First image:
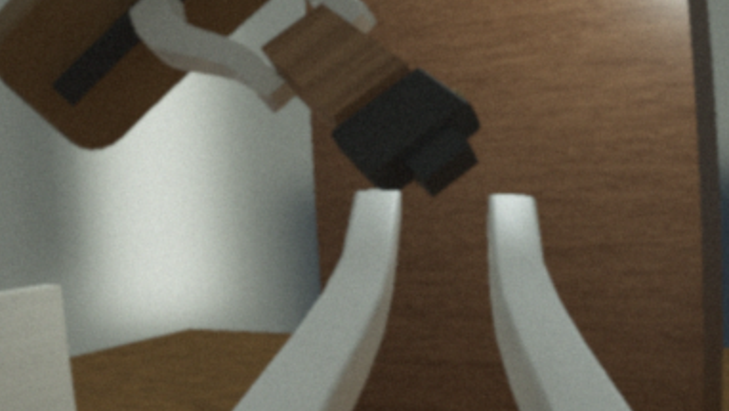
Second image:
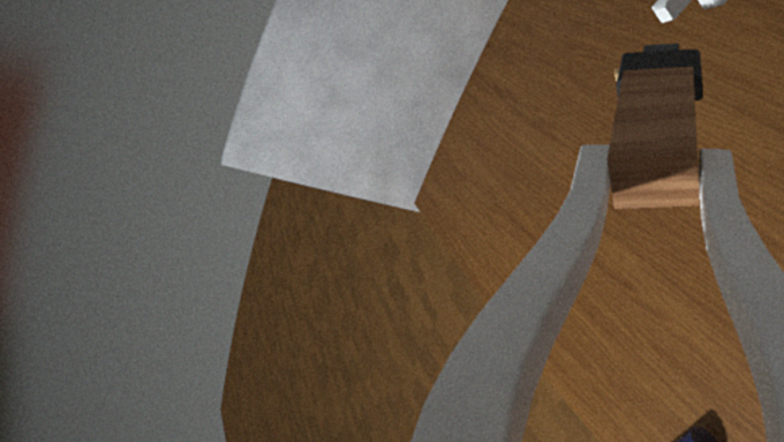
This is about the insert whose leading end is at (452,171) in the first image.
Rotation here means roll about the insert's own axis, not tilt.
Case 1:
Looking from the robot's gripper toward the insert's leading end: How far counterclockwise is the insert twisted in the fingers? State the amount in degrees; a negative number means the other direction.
6
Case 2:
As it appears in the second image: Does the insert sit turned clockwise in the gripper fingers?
no
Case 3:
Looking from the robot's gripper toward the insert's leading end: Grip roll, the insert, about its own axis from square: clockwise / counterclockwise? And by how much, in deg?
counterclockwise, 6°
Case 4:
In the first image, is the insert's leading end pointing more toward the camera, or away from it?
toward
